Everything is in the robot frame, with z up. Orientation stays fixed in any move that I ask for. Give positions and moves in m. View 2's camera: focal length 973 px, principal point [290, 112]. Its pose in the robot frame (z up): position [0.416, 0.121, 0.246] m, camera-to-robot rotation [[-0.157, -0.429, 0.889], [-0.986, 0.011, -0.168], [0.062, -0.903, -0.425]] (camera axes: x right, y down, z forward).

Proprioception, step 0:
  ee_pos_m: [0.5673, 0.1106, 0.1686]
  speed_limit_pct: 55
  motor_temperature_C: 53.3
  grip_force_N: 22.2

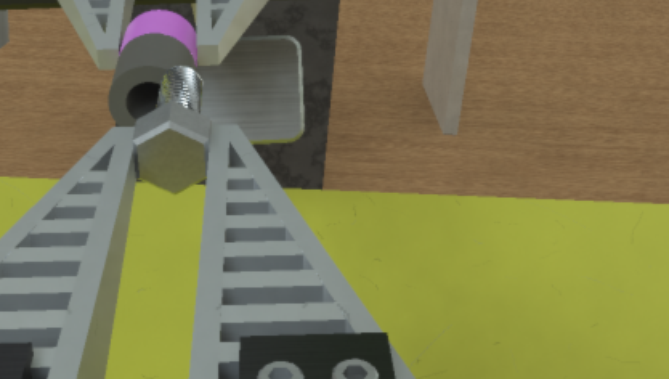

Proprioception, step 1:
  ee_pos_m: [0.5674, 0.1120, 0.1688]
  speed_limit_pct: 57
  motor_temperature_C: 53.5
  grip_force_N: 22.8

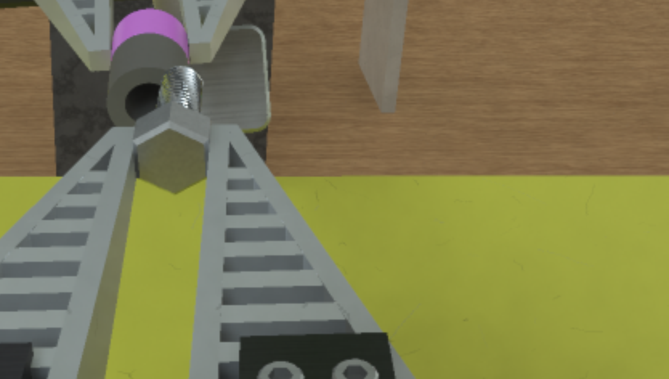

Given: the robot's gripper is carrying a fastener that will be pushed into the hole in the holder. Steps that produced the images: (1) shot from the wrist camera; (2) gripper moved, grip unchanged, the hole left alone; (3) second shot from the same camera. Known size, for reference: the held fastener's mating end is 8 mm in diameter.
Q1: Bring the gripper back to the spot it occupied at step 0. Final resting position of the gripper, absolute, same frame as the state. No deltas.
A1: [0.5673, 0.1106, 0.1686]
